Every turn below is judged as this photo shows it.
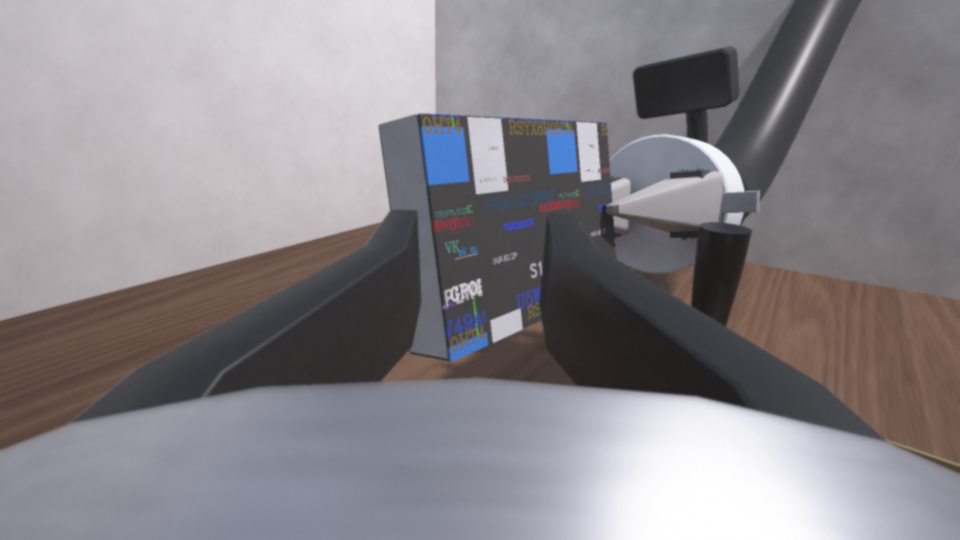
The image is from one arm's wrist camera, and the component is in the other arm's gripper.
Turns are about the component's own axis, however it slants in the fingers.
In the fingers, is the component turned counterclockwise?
Yes
